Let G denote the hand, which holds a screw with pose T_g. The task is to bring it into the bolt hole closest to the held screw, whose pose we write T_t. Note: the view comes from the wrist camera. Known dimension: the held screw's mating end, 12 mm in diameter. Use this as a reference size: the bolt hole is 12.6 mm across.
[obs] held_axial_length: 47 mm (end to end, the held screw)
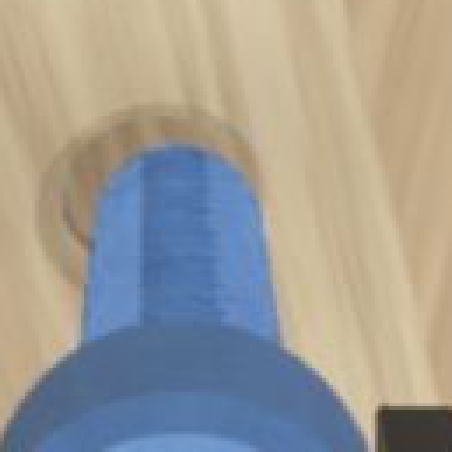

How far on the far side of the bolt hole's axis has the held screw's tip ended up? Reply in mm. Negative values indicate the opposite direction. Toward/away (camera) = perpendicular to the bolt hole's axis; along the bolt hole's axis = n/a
-0.3
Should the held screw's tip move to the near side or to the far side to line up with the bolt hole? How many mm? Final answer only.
Far side, 0.3 mm
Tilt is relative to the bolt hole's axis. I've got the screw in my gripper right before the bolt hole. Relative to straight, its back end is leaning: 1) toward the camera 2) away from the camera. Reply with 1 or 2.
1
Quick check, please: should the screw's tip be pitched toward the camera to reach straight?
Yes
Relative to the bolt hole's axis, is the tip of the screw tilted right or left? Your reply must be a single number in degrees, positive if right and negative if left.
+5
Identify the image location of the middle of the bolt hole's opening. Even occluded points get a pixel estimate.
(151, 206)
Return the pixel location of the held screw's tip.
(178, 226)
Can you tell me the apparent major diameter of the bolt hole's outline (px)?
177 px
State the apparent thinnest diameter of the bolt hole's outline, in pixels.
149 px
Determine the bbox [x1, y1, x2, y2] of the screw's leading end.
[96, 143, 260, 308]
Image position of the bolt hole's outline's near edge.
(132, 132)
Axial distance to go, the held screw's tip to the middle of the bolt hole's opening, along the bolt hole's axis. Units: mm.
3.3 mm
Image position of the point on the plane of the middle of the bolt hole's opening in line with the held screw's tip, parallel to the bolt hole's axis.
(170, 196)
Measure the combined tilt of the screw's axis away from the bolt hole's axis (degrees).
19 degrees
